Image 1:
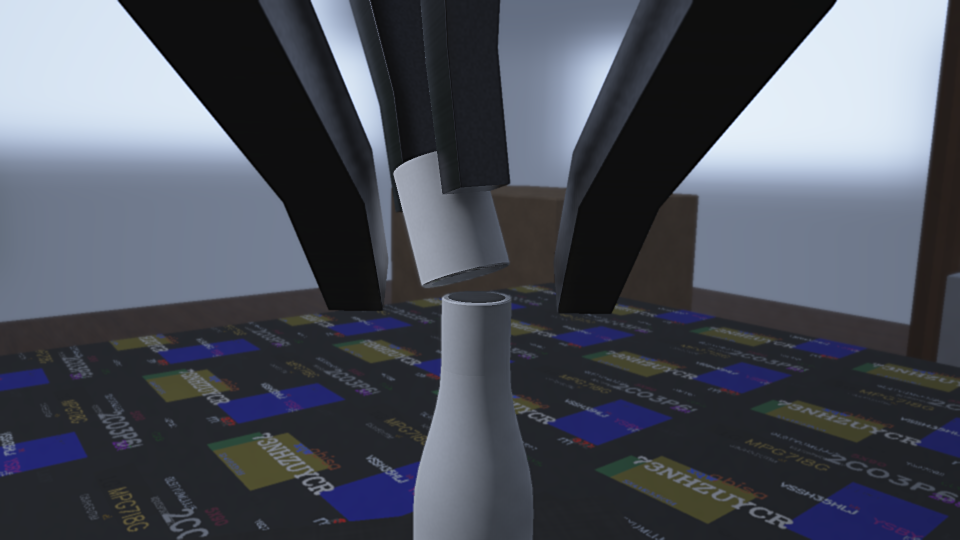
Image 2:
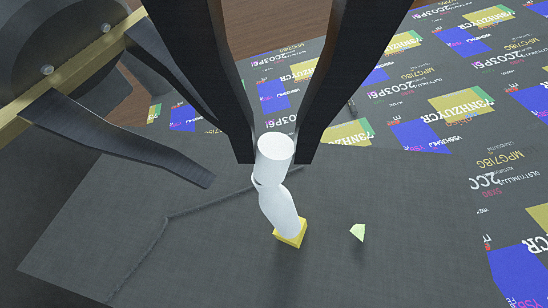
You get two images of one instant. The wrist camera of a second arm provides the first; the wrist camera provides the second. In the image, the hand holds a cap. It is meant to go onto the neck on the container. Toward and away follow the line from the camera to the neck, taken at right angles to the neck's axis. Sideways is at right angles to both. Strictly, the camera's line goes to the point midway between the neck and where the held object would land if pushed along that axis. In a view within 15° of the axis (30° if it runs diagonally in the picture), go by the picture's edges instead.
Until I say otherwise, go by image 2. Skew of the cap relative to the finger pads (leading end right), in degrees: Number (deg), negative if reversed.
-9

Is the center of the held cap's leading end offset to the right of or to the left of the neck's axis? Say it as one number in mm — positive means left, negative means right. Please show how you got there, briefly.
Leading end at (269, 172), neck at (262, 176)
Gap along the axis ≈ 3.7 mm
Pushed straight on, it lands at (270, 175)
Its miss has a component of 7.7 px right
Scale that way ≈ 1.56 px/mm
Offset = 7.7 / 1.56 = 4.9 mm
Answer: -4.9

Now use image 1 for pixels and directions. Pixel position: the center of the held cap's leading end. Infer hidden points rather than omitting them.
(466, 276)

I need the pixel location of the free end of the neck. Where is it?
(476, 297)

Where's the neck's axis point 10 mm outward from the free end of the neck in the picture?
(477, 251)

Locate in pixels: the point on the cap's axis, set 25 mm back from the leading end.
(438, 170)

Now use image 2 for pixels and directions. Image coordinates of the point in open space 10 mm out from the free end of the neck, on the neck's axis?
(258, 169)

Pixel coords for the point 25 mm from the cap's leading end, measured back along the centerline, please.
(276, 146)

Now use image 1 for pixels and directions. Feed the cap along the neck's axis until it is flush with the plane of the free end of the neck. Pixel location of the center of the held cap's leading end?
(466, 292)

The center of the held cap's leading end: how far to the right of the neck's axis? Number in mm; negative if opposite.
-2.4

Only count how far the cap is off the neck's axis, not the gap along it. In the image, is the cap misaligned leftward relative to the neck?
Yes
